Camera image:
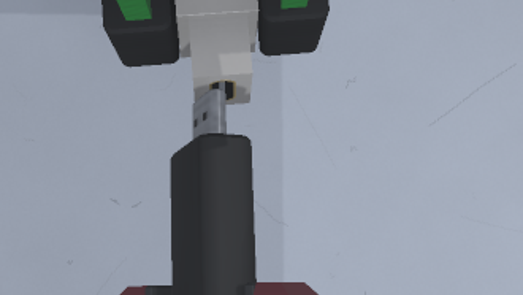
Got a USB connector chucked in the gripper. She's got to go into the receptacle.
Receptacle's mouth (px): (222, 90)
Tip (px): (208, 96)
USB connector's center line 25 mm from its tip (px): (212, 281)
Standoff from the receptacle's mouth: 0.3 mm
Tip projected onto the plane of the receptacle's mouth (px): (208, 95)
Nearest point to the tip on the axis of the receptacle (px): (222, 92)
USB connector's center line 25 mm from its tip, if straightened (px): (223, 281)

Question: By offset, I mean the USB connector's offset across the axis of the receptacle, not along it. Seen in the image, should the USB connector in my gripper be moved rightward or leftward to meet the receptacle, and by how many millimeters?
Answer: Rightward, 2.0 mm

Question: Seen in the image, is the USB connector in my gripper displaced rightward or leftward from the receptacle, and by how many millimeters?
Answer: Leftward, 2.0 mm

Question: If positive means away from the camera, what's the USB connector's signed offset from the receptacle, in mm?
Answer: +1.4 mm

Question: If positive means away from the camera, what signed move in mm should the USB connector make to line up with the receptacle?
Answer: -1.4 mm

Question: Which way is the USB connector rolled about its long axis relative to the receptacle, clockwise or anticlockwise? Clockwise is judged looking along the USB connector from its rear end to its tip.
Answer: Clockwise

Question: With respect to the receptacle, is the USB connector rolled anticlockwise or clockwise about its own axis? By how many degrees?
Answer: Clockwise, 21°

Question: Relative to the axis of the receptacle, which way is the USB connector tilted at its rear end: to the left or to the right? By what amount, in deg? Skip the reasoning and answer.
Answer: Left, 3°

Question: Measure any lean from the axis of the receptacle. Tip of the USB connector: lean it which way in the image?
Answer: Left

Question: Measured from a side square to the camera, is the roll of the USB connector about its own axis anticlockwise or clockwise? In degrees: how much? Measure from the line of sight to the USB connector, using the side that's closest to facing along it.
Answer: Clockwise, 21°
